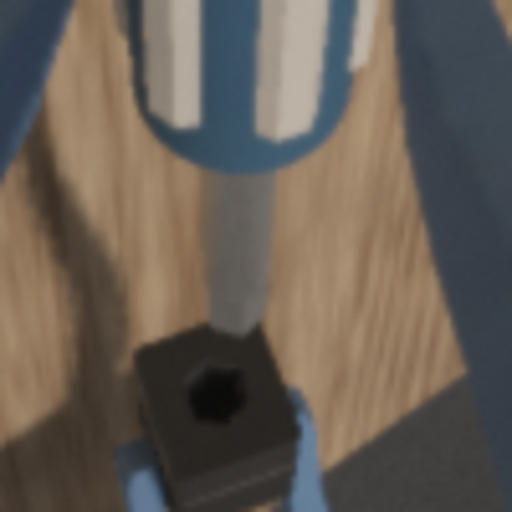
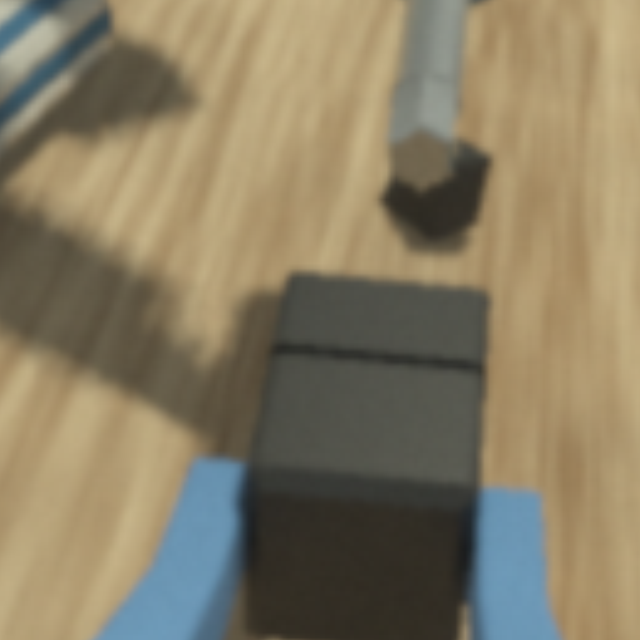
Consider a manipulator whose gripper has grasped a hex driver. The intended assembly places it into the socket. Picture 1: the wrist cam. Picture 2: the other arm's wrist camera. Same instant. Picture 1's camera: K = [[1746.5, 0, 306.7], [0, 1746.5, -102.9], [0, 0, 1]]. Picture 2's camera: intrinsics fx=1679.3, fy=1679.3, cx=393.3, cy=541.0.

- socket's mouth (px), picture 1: [216, 392]
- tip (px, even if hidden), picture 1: [234, 307]
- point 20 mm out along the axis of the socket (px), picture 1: [218, 329]
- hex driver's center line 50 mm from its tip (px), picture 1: [242, 68]
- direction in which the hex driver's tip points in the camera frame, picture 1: [-0.05, 0.58, 0.81]
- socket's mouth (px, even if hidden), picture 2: [381, 368]
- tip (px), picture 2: [419, 158]
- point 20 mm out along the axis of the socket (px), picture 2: [399, 230]
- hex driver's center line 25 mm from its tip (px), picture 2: [433, 33]
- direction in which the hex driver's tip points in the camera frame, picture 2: [-0.07, 0.68, -0.73]
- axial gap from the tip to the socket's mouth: 29.5 mm
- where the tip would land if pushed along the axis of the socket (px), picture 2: [396, 351]
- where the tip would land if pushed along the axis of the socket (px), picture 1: [230, 402]
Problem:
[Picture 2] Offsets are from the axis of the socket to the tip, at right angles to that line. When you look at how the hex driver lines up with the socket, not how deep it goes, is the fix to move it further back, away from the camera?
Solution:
Yes
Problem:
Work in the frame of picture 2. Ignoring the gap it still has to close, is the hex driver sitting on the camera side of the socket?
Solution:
Yes
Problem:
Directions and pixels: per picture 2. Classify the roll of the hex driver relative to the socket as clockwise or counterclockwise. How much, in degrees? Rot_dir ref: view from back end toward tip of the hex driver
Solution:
clockwise, 5.7°
